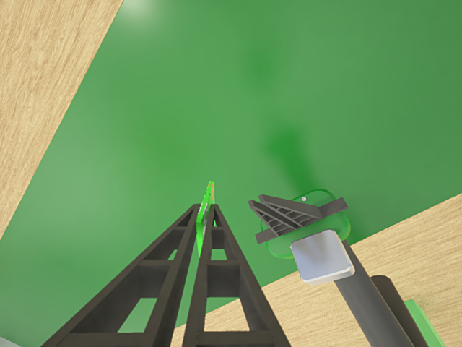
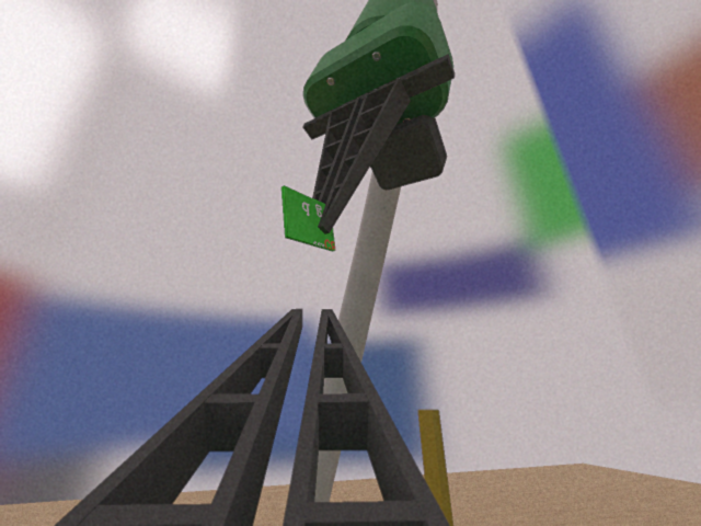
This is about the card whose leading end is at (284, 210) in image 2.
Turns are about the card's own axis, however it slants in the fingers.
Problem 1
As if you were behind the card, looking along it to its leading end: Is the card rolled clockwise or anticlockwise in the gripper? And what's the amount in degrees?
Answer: Clockwise, 9°
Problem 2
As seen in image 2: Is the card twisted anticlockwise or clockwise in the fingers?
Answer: Anticlockwise
